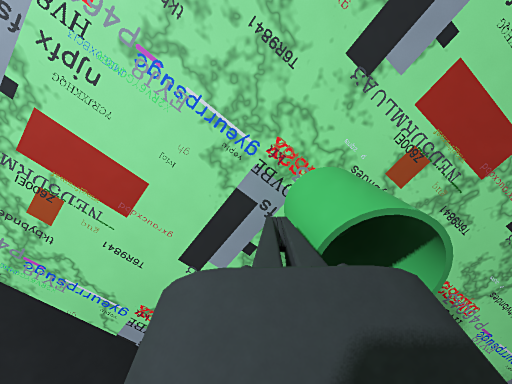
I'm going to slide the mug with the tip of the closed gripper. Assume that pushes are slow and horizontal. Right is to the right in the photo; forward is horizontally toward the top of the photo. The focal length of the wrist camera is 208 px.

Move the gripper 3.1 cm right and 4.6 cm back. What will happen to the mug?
It slides, and turns counterclockwise by about 45° (seen from above).
